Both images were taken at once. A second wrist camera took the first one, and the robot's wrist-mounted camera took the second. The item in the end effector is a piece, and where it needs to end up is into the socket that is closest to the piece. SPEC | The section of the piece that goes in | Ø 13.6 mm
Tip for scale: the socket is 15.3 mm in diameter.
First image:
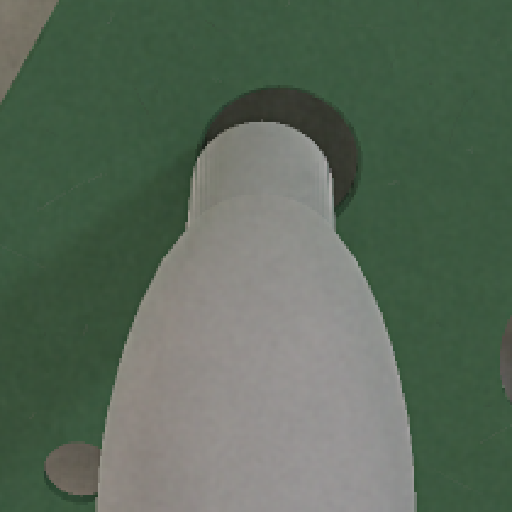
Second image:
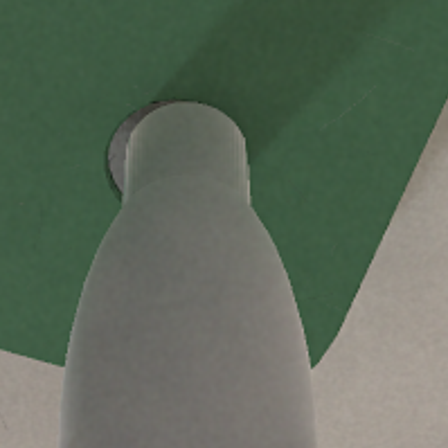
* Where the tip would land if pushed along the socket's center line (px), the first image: (261, 178)
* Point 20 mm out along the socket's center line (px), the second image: (174, 252)
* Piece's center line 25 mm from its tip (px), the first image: (259, 303)
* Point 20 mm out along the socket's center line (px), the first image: (279, 254)
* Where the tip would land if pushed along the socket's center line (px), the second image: (186, 149)
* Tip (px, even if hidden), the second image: (186, 154)
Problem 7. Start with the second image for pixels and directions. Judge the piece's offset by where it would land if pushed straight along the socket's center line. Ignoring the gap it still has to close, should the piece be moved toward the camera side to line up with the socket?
No
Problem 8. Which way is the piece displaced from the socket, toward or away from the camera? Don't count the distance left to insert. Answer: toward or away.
toward
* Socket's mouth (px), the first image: (278, 164)
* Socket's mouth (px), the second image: (175, 163)
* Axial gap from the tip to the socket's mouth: 0.0014 m
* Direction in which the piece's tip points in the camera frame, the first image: [0.04, -0.44, 0.90]
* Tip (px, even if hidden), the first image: (261, 184)
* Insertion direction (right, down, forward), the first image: [0.04, -0.44, 0.90]
